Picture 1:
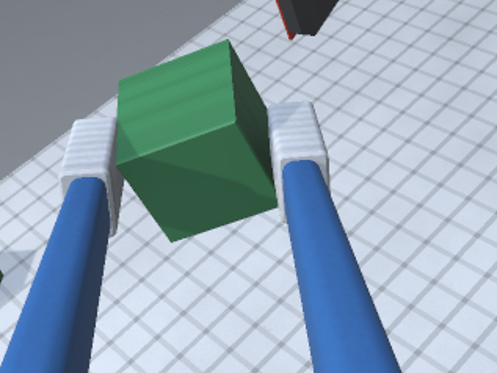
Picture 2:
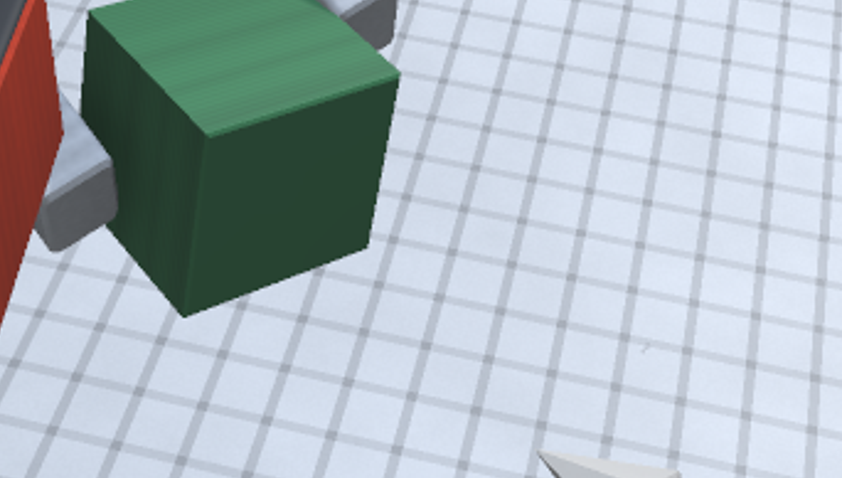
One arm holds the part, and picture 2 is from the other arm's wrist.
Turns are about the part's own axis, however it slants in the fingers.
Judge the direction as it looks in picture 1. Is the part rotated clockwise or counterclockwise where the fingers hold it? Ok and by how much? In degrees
counterclockwise, 20.0°

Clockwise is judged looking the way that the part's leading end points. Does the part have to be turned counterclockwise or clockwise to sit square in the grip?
clockwise

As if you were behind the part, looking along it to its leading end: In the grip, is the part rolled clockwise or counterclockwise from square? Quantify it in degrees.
counterclockwise, 20.0°

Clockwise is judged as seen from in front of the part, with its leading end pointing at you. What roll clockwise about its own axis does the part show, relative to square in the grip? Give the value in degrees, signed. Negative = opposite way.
+20.0

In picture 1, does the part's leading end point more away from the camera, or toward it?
away
